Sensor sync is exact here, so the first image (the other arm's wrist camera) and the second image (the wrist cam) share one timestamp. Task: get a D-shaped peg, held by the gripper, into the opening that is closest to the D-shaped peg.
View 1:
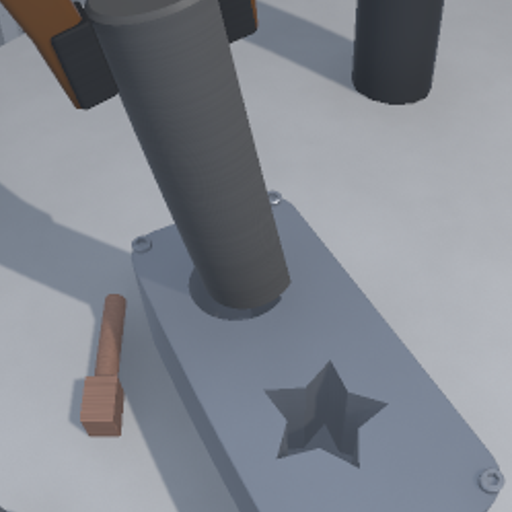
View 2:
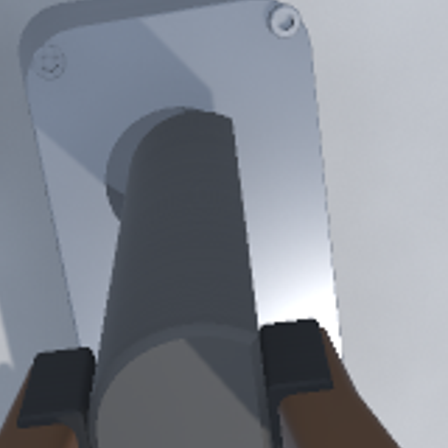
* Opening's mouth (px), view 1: [237, 281]
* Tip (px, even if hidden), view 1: [249, 270]
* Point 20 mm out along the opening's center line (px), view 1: [233, 235]
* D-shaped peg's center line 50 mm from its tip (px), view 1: [209, 154]
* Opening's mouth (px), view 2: [177, 178]
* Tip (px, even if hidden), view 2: [199, 178]
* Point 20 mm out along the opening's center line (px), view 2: [195, 205]
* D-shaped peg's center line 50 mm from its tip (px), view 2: [201, 274]
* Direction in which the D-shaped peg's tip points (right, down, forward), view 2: [-0.03, -0.43, 0.90]
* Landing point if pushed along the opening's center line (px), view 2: [196, 175]
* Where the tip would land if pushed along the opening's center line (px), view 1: [249, 276]
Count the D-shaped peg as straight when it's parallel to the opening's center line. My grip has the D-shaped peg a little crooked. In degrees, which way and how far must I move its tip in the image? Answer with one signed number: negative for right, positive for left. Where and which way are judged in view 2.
11°
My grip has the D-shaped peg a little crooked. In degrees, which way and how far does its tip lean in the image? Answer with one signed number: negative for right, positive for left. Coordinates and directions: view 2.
-11°
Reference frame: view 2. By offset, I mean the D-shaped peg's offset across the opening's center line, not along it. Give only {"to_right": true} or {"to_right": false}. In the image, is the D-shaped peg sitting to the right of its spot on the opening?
{"to_right": true}
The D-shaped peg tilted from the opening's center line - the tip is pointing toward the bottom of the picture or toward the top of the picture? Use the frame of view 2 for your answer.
Up
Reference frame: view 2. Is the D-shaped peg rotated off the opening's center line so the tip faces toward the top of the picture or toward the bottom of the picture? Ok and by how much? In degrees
Up, 3 degrees
